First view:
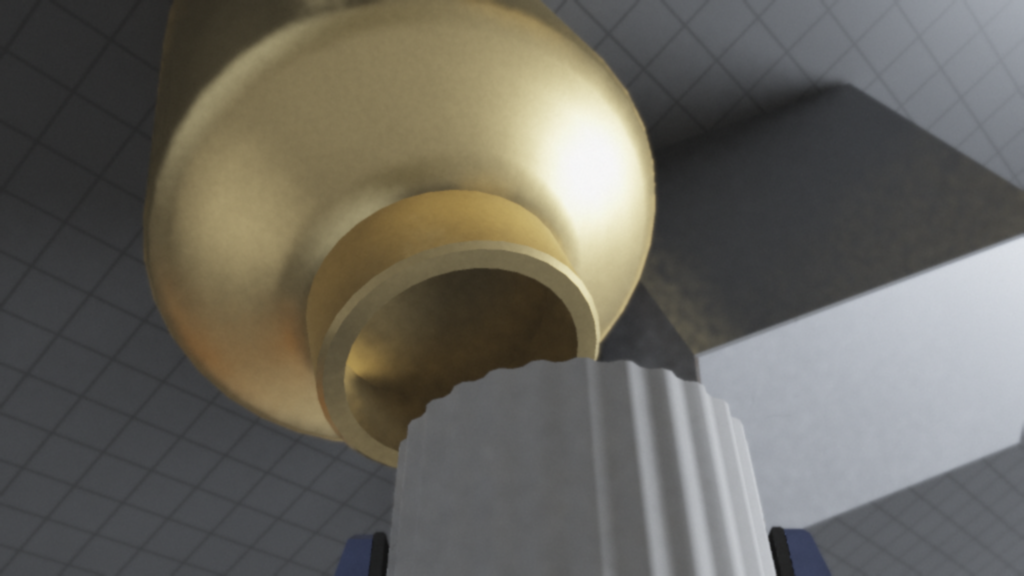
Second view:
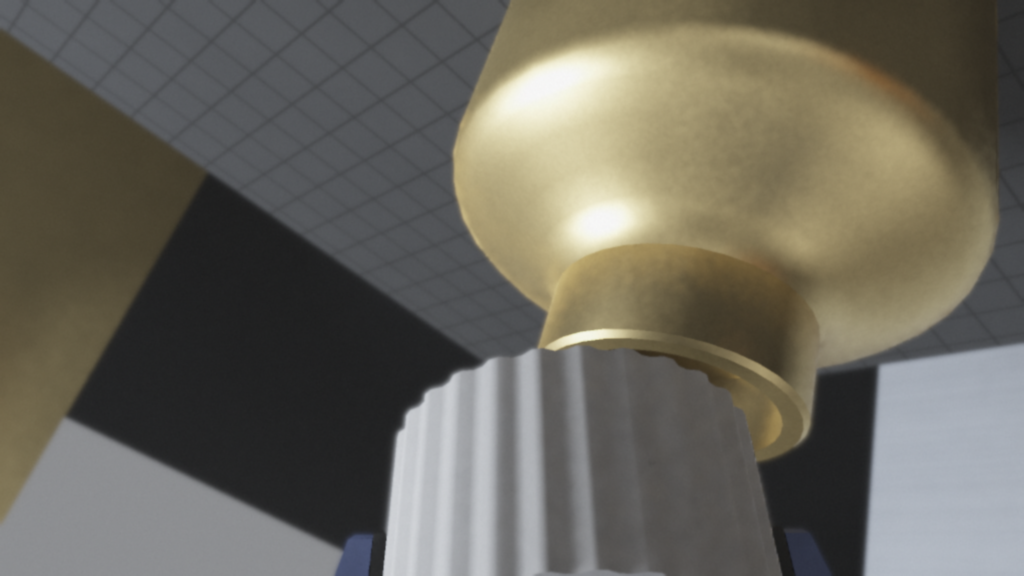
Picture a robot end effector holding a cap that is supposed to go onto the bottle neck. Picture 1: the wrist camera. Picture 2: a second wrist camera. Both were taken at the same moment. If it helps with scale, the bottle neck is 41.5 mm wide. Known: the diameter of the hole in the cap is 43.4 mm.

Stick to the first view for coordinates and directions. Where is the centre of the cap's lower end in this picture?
(571, 465)

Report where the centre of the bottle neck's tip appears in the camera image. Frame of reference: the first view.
(465, 369)

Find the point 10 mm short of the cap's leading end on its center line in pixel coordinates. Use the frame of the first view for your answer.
(575, 532)

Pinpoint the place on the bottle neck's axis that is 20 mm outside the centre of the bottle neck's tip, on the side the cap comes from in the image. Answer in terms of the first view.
(502, 469)

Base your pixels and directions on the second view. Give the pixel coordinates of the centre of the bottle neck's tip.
(664, 407)

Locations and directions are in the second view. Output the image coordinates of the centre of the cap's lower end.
(571, 456)

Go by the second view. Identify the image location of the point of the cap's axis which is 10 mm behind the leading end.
(575, 524)

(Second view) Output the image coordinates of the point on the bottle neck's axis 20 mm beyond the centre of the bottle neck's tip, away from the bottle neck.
(638, 536)

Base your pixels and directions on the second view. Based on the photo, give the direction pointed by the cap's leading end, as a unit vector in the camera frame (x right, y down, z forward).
[0.00, -0.73, 0.69]

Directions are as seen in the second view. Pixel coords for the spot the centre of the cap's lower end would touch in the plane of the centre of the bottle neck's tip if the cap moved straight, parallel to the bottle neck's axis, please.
(595, 364)

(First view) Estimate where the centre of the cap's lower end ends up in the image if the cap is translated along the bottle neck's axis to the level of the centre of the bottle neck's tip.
(539, 398)

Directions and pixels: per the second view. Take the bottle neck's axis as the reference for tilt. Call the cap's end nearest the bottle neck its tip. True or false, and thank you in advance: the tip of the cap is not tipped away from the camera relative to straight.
False

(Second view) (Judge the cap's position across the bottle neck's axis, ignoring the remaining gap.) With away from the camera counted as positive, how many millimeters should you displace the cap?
8.5 mm

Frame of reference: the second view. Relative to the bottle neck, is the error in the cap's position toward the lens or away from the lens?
Toward the lens

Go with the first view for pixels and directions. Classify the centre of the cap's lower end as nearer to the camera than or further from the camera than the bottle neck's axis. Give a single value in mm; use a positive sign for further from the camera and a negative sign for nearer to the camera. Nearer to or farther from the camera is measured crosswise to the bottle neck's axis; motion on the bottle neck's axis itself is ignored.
+11.2
